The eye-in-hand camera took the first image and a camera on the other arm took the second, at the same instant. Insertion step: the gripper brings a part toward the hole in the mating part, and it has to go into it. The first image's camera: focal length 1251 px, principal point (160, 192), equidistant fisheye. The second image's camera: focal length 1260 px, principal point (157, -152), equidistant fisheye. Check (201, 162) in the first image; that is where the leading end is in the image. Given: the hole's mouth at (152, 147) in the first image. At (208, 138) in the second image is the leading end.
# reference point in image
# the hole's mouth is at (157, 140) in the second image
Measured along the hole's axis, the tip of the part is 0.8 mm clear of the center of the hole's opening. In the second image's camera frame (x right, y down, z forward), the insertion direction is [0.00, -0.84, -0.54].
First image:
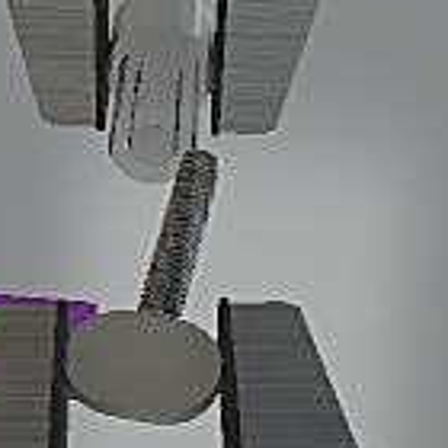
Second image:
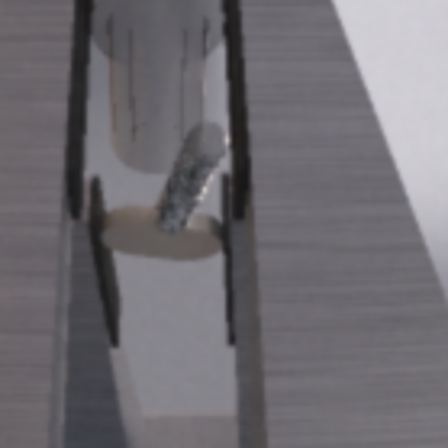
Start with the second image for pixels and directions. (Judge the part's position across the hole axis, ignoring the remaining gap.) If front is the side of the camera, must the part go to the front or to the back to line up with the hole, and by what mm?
To the front, 1 mm.

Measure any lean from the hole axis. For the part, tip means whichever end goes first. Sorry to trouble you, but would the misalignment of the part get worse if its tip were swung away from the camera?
No

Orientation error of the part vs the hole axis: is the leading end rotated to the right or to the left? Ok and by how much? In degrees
11.0 degrees right
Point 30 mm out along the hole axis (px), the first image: (132, 359)
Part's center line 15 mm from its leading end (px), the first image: (165, 289)
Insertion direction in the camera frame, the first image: [0.05, -0.57, 0.82]
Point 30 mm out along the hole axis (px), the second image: (157, 327)
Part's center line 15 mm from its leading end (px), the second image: (177, 202)
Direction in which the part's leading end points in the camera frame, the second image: [0.18, -0.63, -0.75]
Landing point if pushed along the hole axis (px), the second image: (208, 133)
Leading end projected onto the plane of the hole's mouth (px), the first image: (202, 157)
